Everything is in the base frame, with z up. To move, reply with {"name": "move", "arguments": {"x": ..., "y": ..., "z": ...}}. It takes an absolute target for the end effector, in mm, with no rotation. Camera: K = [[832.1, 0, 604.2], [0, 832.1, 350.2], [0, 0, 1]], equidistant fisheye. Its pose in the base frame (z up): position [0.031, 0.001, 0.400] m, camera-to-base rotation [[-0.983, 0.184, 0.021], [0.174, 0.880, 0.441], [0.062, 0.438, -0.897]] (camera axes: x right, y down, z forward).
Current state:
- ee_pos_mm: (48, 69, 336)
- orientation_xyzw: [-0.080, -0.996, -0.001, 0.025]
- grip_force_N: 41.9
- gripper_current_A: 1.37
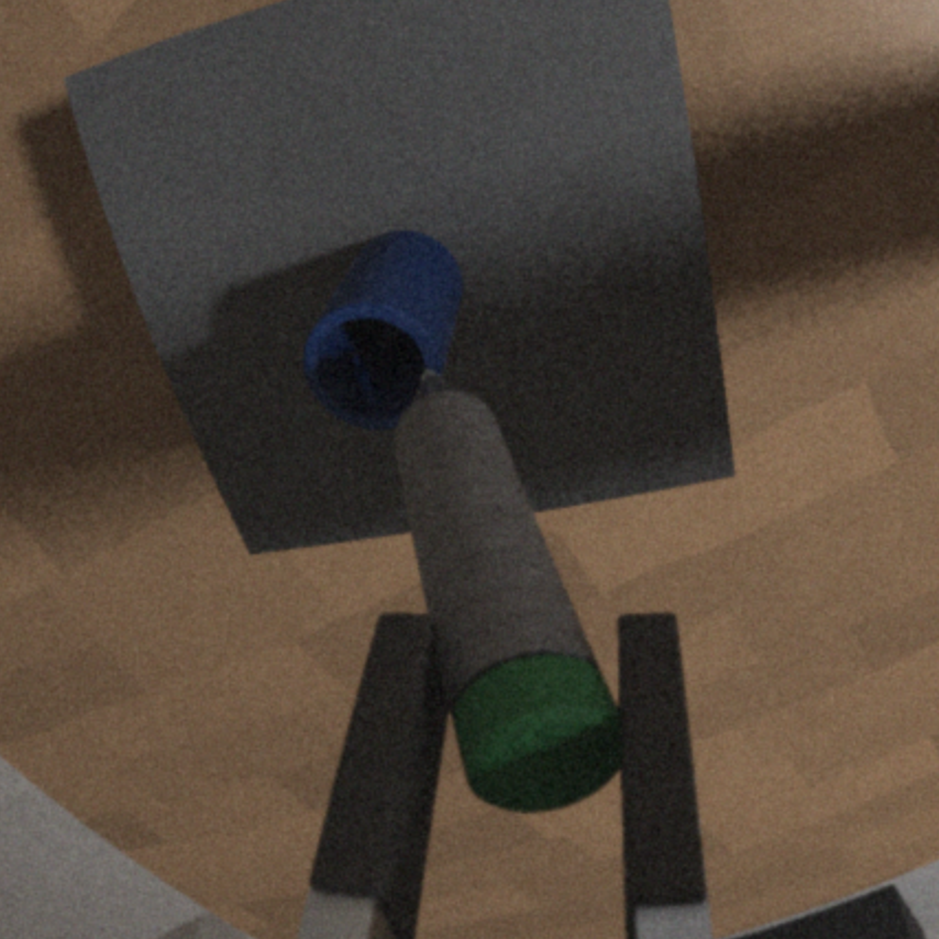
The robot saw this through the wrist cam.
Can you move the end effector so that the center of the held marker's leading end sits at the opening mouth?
{"name": "move", "arguments": {"x": 60, "y": 68, "z": 333}}
